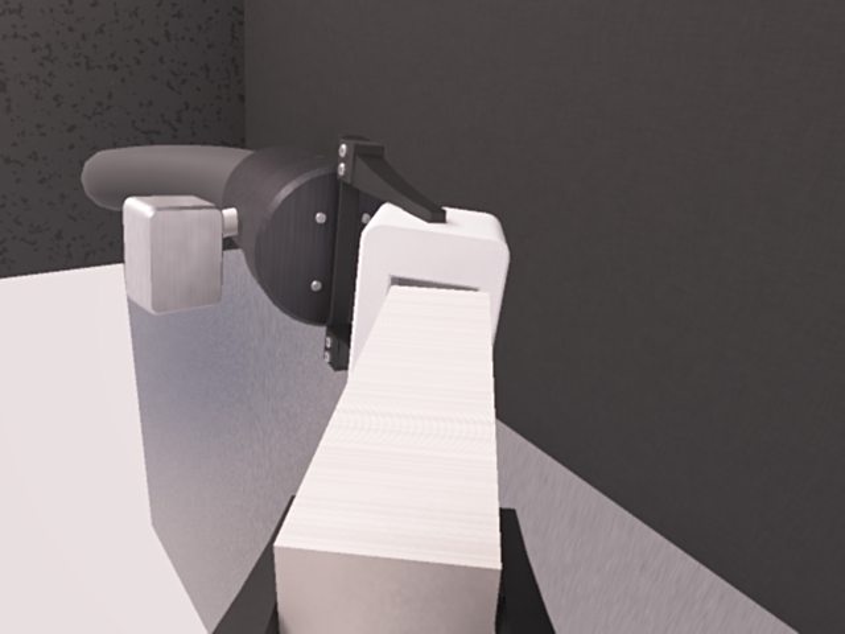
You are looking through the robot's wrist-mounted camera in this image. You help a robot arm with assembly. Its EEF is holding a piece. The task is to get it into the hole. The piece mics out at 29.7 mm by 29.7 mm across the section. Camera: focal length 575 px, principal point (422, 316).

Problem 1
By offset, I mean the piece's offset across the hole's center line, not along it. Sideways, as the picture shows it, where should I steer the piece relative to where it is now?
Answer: Further left
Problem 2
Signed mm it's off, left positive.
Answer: -3.3 mm
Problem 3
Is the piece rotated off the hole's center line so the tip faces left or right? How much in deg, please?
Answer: right, 2 deg
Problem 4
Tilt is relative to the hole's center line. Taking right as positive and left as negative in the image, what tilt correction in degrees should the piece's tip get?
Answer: -2°
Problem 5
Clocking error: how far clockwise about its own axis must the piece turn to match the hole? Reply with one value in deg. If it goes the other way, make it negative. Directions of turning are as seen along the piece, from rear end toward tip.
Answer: 5
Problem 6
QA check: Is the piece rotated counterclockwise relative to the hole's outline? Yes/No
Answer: Yes
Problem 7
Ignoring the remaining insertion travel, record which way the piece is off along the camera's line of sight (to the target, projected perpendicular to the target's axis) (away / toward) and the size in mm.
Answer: Toward, 7.5 mm
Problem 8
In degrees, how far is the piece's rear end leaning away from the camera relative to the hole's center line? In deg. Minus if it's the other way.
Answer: 1
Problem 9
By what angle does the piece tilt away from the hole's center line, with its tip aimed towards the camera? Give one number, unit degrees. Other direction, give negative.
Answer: 1
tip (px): (437, 334)
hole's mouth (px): (429, 324)
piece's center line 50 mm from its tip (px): (422, 418)
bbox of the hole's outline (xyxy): [381, 277, 478, 369]
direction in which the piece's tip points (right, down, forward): [0.09, -0.36, 0.93]
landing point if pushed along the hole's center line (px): (440, 306)
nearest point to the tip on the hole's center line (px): (424, 354)
